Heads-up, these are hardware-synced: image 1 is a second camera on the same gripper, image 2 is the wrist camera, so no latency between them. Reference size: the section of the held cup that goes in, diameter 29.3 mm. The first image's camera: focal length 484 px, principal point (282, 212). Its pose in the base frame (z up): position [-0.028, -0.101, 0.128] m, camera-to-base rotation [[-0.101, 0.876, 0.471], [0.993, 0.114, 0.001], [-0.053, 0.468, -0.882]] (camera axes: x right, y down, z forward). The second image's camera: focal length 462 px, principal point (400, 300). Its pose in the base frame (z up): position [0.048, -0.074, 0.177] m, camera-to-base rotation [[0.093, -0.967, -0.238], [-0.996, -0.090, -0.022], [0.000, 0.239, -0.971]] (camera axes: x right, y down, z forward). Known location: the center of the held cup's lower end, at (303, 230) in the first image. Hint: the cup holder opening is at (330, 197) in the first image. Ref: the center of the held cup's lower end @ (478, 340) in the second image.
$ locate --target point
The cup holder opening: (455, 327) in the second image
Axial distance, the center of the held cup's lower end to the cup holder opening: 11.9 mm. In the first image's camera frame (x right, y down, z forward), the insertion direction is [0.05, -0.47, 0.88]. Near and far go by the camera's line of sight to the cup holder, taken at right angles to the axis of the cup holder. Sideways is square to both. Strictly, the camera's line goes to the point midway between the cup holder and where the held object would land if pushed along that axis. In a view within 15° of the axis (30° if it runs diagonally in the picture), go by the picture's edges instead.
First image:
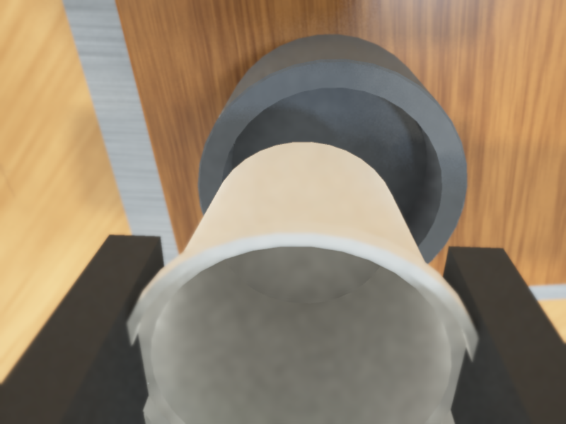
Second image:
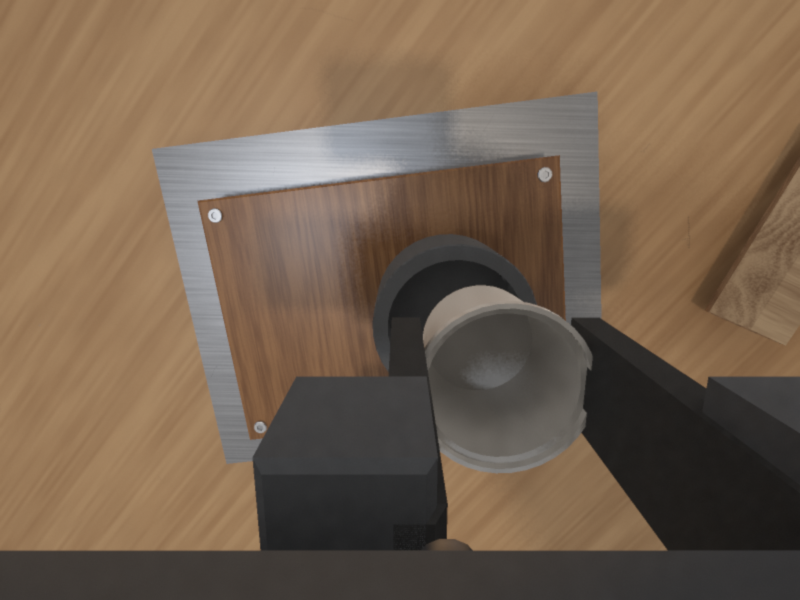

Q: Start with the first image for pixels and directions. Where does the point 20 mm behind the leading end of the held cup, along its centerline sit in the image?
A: (300, 313)

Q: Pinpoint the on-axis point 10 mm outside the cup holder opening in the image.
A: (332, 224)

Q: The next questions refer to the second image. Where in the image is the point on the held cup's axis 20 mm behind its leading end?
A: (493, 369)

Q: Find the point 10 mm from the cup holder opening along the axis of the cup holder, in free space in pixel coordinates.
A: (460, 338)

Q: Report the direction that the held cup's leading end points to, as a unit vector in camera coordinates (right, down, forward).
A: [0.00, -0.24, 0.97]

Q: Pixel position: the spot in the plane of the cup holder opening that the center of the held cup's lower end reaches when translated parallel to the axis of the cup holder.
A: (471, 326)

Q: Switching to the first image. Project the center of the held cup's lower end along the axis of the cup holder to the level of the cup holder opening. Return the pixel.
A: (304, 197)

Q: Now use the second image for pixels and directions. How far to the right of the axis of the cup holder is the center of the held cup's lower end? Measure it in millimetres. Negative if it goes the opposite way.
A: +4.2

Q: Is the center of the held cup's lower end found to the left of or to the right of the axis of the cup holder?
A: right
